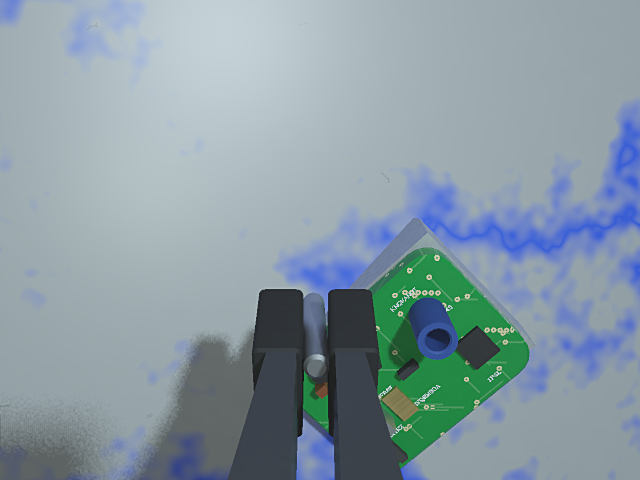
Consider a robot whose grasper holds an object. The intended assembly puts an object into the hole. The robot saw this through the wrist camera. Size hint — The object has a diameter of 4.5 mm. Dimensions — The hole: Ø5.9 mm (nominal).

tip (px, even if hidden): (313, 301)
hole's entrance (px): (437, 341)
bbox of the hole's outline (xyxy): [425, 329, 450, 352]
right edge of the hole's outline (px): (450, 338)
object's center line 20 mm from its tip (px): (315, 341)
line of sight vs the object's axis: 21.1 degrees
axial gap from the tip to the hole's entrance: 16 mm
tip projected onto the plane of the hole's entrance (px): (312, 276)

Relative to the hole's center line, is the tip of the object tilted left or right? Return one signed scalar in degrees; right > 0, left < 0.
-0.8

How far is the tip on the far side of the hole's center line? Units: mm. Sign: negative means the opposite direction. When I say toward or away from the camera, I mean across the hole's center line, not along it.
-23

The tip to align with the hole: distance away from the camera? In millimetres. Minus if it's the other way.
+23

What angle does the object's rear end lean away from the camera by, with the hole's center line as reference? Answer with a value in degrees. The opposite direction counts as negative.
-0.7
